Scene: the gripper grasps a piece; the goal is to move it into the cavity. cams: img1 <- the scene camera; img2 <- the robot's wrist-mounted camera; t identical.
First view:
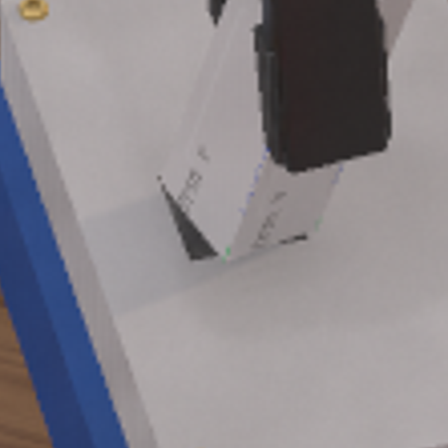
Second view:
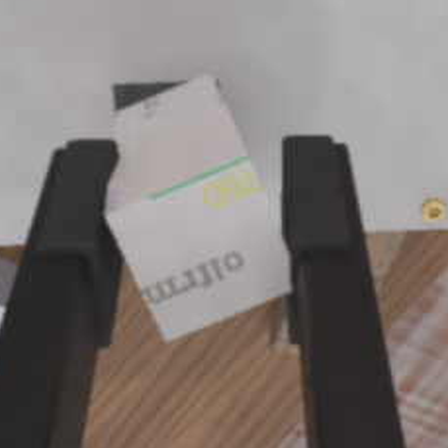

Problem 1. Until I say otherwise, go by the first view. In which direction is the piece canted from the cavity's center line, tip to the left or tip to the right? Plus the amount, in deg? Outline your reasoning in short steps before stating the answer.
Tip at (238, 204)
10 mm back along its center line: (252, 167)
If it were straight, that would be at (239, 165)
The difference has a component of 13.6 px to the right
At about 5.71 px/mm, that's 13.6 / 5.71 = 2.4 mm
Its rear end leans asin(2.4 / 10) = 14° that way, so its tip points to the left
Answer: 14° left
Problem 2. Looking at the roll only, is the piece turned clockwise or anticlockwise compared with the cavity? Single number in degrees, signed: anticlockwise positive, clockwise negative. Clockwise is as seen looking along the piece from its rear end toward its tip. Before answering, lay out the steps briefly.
Across its tip, its midline runs from (205, 164) to (271, 245)
Matched to the cavity, that would run from (222, 161) to (253, 248)
So it's rolled about 20° anticlockwise
Answer: 20
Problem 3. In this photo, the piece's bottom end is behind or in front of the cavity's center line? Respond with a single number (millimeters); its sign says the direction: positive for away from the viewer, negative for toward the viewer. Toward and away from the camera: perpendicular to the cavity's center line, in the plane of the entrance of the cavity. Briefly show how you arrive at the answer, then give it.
The first view: tip at (238, 204), cavity at (232, 207)
The second view: tip at (183, 137), cavity at (169, 130)
Let g be the gap along the axis, d the offset away from the first view's camera, and s the offset to the right in the first view
s ≈ 1.0 mm
In the first view it looks 0.5 mm out along the axis: 0.69 g + 0.72 d = 0.5
In the second view it looks 3.1 mm across the axis (right is positive): -0.98 d + 0.18 s = 3.1
Solving: g = 3.8 mm, d = -3.0 mm
Answer: -3.0
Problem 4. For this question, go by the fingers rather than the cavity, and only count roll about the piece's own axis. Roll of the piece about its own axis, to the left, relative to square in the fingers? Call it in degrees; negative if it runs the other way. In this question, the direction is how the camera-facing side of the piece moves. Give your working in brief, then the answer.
Across its tip, its midline runs from (205, 164) to (271, 245)
Square in the fingers, that would run from (223, 161) to (252, 248)
So it's rolled about 21° to the right
Answer: -21
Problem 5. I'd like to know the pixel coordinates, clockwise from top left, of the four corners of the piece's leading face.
(159, 180), (251, 149), (316, 229), (224, 262)
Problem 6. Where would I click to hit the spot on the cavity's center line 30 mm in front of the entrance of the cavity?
(236, 88)
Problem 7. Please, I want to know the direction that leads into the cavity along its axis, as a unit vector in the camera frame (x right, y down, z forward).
[0.00, 0.72, 0.70]
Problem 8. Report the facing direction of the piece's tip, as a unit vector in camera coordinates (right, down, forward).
[-0.24, 0.68, 0.69]
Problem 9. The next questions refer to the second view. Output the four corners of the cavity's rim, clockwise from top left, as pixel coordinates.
(112, 84), (219, 80), (222, 173), (121, 176)
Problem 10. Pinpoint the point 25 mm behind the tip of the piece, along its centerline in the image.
(190, 172)
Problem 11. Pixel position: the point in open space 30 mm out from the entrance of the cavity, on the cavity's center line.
(163, 206)
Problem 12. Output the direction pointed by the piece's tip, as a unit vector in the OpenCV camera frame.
[-0.10, -0.29, 0.95]
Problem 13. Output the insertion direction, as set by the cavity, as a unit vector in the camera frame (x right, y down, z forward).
[-0.03, -0.50, 0.87]
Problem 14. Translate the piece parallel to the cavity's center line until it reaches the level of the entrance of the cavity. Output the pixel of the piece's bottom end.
(184, 129)
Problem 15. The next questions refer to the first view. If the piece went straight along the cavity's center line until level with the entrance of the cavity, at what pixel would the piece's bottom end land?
(237, 219)
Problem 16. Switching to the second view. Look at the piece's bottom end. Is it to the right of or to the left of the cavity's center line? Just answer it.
Right
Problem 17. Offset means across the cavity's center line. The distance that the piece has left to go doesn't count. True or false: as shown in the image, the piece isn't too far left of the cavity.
True
